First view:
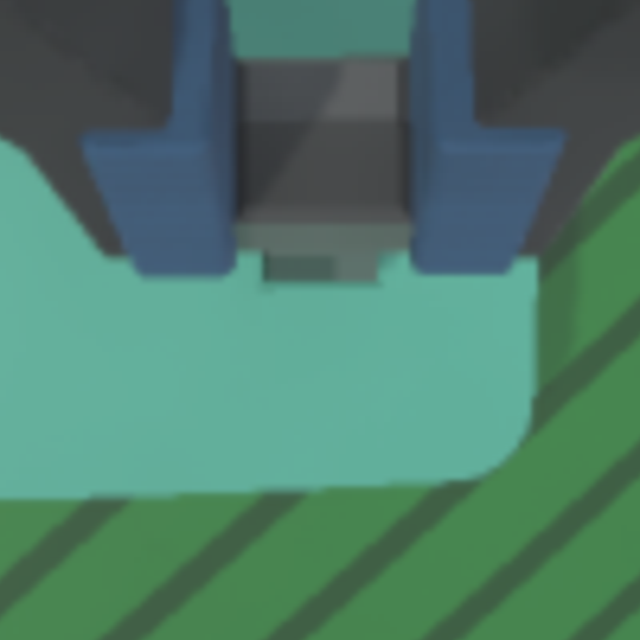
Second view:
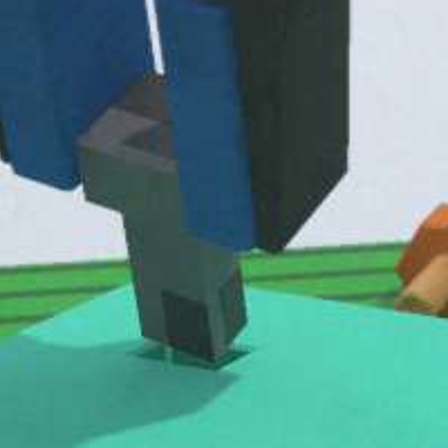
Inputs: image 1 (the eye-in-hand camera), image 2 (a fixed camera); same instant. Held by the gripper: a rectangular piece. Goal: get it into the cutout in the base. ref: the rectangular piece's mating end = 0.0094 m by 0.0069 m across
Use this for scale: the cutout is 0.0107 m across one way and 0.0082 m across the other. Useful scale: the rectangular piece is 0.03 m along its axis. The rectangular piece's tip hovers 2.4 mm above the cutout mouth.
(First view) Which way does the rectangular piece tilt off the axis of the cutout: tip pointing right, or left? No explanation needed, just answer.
right

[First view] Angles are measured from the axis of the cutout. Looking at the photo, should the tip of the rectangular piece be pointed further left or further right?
It should be pointed further left.

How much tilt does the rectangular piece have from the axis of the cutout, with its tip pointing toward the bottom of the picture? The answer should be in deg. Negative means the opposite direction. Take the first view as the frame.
25

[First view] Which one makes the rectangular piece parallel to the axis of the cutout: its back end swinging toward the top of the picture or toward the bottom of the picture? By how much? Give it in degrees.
25 degrees down
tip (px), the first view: [323, 245]
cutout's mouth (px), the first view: [321, 238]
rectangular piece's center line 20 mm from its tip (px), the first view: [322, 177]
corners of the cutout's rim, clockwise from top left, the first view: [263, 195], [378, 193], [377, 280], [263, 284]
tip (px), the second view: [194, 329]
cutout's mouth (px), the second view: [192, 351]
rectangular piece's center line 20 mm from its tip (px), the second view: [174, 192]
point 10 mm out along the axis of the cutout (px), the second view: [190, 263]
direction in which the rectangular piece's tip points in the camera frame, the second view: [0.05, 0.72, 0.69]
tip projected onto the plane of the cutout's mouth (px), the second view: [195, 350]
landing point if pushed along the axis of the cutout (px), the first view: [318, 241]

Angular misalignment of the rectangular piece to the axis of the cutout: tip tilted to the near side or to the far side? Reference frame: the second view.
far side

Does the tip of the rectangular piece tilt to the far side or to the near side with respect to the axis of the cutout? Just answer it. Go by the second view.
far side
